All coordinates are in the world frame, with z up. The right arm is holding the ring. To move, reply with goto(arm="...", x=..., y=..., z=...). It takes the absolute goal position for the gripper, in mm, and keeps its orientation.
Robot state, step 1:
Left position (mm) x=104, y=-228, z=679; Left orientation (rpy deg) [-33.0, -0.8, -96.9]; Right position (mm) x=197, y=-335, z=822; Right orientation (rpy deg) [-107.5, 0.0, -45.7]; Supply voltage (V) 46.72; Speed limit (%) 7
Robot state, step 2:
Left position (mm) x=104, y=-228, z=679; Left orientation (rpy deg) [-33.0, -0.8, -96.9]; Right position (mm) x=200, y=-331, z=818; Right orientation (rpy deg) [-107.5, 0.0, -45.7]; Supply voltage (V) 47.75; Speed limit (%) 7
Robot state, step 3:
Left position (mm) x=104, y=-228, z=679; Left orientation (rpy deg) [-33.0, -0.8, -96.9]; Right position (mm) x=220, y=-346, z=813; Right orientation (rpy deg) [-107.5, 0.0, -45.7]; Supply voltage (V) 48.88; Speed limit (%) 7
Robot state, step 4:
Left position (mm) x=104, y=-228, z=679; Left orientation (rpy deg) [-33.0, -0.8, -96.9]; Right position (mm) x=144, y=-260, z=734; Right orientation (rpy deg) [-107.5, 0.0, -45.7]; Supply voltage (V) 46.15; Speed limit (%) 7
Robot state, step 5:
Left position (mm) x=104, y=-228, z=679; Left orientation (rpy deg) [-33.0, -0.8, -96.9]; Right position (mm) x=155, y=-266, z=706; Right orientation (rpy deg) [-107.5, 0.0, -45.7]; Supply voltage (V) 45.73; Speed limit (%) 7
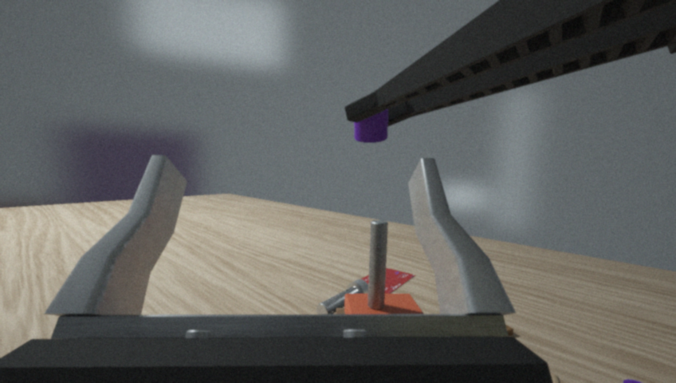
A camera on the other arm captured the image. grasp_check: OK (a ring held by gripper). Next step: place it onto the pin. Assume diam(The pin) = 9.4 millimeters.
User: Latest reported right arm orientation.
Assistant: [-107.5, 0.0, -45.7]
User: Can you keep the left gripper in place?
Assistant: goto(arm="left", x=104, y=-228, z=679)
